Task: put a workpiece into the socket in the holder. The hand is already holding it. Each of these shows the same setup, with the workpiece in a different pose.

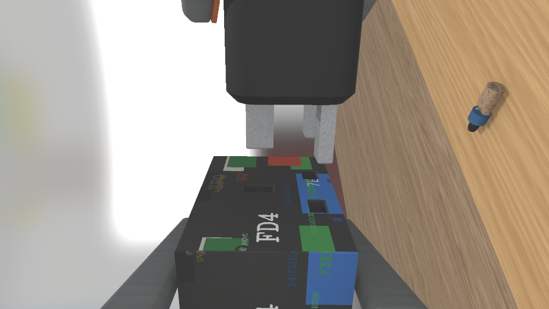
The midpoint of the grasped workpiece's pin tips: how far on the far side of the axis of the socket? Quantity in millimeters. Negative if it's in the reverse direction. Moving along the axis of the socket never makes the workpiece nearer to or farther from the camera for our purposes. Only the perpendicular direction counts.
0.0
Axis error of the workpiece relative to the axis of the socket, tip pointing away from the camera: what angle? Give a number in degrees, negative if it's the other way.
0
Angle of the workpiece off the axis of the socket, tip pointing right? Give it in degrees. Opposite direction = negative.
0

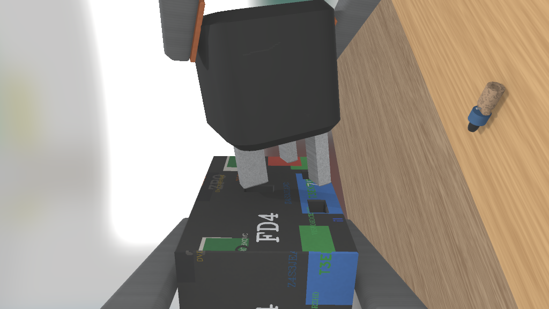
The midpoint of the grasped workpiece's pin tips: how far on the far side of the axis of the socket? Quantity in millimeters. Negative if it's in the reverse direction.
1.9
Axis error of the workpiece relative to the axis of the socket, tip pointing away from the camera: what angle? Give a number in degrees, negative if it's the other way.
0
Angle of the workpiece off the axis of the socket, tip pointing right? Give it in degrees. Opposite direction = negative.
8

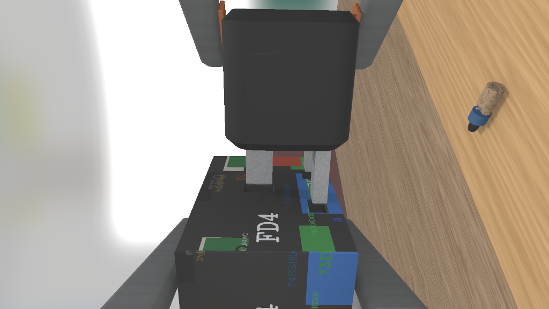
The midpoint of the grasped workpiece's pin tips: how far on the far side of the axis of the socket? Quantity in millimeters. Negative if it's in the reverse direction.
0.0
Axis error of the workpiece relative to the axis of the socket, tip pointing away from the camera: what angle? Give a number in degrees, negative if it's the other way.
0
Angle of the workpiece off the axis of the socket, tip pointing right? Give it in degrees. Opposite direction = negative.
0

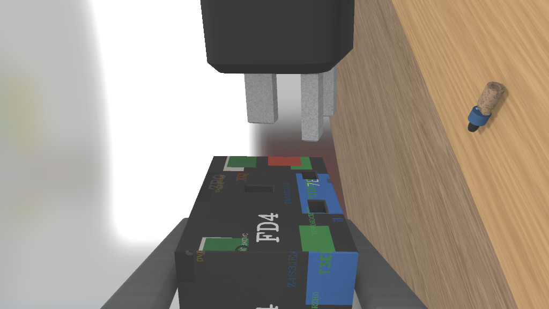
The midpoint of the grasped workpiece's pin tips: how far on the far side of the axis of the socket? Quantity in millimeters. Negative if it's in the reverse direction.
-3.3
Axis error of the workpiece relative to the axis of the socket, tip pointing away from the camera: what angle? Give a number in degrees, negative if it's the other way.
1
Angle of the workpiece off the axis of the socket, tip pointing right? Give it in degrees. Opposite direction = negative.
4

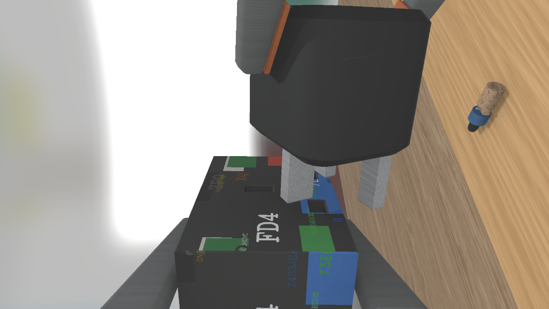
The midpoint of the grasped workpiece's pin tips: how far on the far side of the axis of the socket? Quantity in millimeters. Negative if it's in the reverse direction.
-7.8
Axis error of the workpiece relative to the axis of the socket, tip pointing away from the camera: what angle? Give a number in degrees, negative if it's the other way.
1
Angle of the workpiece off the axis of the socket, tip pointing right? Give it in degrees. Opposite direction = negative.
-1
